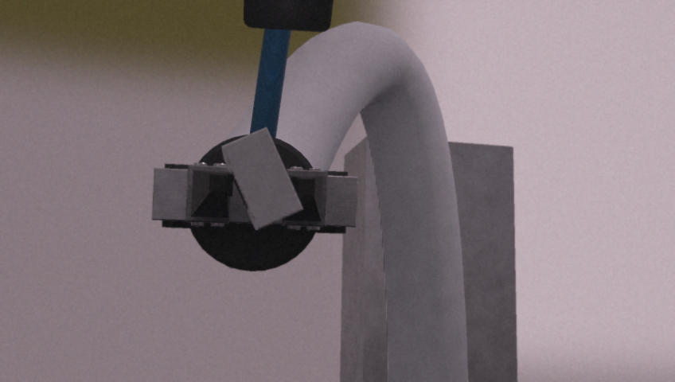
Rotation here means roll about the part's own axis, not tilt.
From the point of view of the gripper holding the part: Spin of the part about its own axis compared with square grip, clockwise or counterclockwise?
clockwise

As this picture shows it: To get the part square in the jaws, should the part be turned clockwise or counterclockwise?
clockwise

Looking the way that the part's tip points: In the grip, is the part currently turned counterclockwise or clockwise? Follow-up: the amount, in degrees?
clockwise, 26.2 degrees

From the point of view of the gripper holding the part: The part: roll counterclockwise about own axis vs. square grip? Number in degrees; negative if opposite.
-26.2
